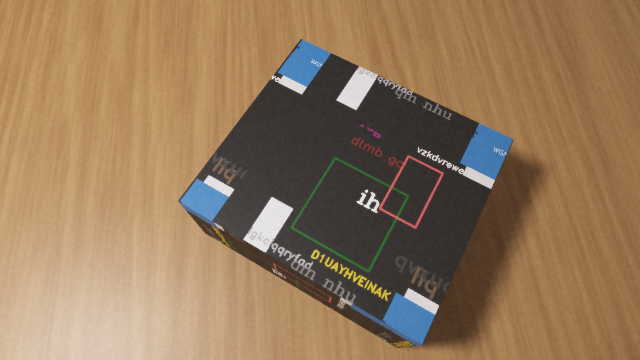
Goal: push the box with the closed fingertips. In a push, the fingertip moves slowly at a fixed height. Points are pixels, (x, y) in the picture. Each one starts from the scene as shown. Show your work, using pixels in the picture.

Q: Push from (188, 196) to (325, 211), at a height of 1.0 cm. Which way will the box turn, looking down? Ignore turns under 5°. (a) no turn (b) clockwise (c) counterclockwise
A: Center of mass: (347, 190)
Looking along the push, its line passes 0.7 cm right of the center of mass.
Pushing on the right turns it counterclockwise.
Answer: c

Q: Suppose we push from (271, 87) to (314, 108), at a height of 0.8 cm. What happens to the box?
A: Center of mass: (347, 190)
Looking along the push, its line passes 4.3 cm left of the center of mass.
Pushing on the left turns it clockwise.
Answer: It slides, and turns clockwise by about 5° (seen from above).
